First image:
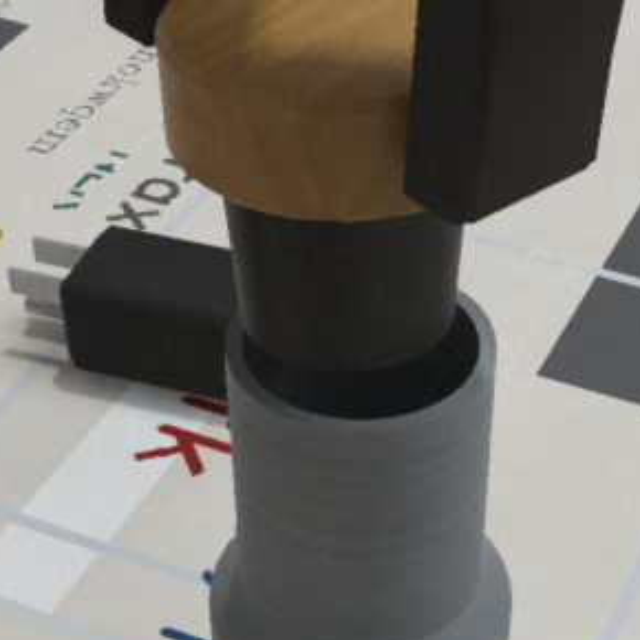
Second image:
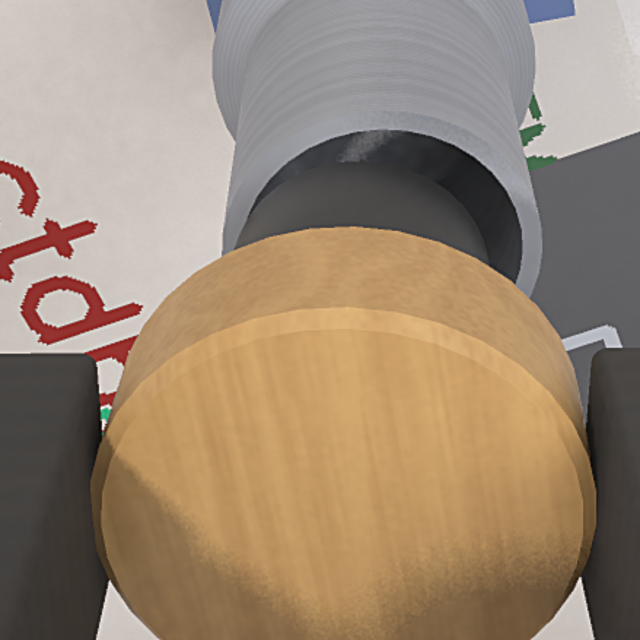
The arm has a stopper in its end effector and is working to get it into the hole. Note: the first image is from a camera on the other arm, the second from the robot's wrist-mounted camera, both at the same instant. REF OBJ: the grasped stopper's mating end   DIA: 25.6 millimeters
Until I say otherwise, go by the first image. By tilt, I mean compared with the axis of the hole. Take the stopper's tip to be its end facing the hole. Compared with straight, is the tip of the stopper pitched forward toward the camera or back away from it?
The tip is pitched forward toward the camera.

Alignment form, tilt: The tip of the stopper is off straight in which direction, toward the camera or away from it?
The tip is off straight by 2.9° toward the camera.

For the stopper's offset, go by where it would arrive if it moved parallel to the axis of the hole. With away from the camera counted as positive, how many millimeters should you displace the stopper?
-1 mm

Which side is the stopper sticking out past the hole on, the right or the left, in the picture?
left
